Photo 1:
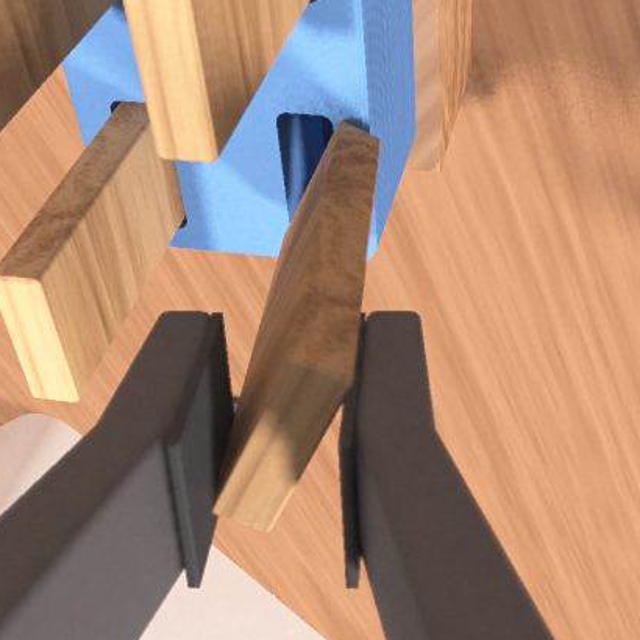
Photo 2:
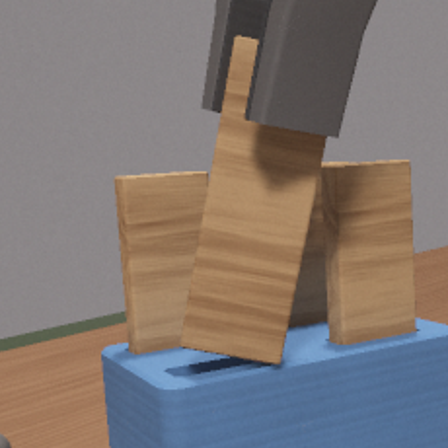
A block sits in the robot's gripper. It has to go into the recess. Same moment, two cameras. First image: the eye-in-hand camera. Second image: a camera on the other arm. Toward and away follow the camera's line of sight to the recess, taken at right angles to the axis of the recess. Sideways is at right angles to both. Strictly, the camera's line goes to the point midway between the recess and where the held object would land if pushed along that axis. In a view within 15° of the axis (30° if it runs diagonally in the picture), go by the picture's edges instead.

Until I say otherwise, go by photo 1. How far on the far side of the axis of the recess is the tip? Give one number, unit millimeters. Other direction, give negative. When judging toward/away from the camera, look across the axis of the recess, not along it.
-3.2
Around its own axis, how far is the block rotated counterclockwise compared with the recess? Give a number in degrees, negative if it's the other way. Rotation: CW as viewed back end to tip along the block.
-26.9
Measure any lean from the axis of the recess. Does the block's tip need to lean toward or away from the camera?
It needs to lean toward the camera.
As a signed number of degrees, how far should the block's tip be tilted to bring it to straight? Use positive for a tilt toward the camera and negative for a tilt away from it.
+14.2°
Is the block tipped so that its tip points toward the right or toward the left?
Its tip points toward the left.
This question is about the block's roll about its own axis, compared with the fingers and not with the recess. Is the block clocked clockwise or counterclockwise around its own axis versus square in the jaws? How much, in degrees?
Clockwise, 26.9 degrees
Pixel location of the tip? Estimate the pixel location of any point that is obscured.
(331, 189)
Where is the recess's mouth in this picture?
(310, 180)
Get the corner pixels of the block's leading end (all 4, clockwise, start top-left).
(341, 122), (378, 140), (321, 252), (286, 237)
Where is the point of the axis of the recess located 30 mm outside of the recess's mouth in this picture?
(267, 277)
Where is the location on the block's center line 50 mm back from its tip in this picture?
(303, 324)
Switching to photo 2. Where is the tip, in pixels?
(230, 352)
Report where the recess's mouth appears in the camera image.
(219, 364)
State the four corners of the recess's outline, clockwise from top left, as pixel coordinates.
(161, 369), (258, 351), (276, 358), (176, 378)
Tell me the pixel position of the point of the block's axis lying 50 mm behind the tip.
(265, 169)
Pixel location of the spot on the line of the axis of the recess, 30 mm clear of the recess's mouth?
(211, 256)
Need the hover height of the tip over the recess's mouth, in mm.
4.2 mm
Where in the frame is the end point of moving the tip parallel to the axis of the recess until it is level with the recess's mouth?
(231, 367)
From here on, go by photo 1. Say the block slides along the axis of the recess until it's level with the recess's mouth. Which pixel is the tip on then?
(336, 177)
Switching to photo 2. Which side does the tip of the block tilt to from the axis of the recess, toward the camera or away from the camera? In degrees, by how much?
Away, 4.4 degrees
